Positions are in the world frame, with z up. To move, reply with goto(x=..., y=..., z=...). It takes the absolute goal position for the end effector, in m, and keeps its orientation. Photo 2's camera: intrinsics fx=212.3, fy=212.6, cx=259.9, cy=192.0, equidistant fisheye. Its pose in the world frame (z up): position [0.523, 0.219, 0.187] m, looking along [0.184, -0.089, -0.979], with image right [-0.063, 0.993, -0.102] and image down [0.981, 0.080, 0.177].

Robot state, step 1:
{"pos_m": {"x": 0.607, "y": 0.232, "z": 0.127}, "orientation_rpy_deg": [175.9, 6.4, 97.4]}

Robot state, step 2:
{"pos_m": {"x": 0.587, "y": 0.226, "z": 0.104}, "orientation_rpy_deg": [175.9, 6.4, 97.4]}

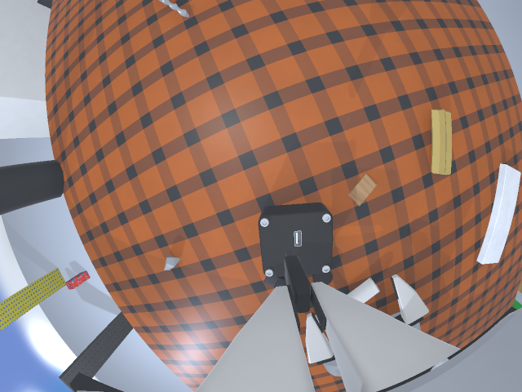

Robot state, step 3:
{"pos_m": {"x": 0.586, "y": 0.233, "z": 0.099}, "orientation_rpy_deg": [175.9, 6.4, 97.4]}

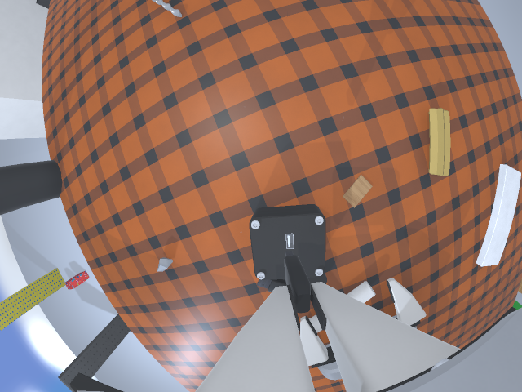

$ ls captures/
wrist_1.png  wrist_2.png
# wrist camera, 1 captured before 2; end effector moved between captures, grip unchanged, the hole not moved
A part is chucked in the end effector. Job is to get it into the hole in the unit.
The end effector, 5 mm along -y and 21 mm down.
goto(x=0.586, y=0.228, z=0.078)

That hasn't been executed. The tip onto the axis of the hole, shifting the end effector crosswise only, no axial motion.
goto(x=0.586, y=0.235, z=0.099)

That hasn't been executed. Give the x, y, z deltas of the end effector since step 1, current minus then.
{"x": -0.021, "y": 0.001, "z": -0.028}
